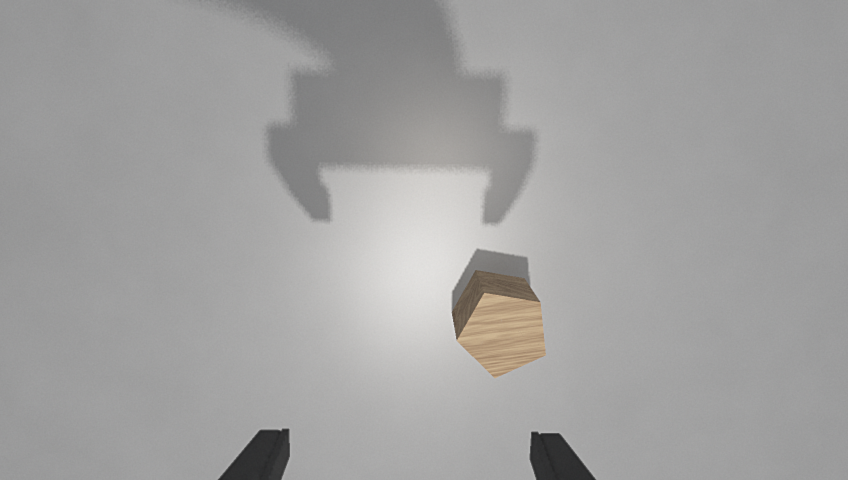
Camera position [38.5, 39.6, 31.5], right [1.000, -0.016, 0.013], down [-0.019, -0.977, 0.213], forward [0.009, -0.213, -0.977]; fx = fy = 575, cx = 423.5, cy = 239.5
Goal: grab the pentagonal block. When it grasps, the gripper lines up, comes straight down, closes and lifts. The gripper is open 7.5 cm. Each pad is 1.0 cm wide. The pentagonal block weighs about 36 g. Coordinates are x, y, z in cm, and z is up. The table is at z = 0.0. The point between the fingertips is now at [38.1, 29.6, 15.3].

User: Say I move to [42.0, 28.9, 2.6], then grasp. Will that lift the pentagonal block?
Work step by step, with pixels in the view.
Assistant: Open fingertips: [416, 319] and [557, 321]
Their height above the table: 2.6 cm
Way in: clear.
The fingers overlap it by 1.7 cm from their tips.
Width at the pads: 4.3 cm
Once gripped, the pads press on it head-on.
Weight: about 36 g
Center of mass: [498, 319], 0.1 cm horizontally from the middle of where it's gripped
The pads can hold that.
Answer: Yes.

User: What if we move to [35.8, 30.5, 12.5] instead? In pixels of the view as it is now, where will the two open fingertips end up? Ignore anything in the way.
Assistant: [242, 377] and [452, 380]

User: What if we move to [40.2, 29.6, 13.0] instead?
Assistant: [364, 403] and [577, 406]
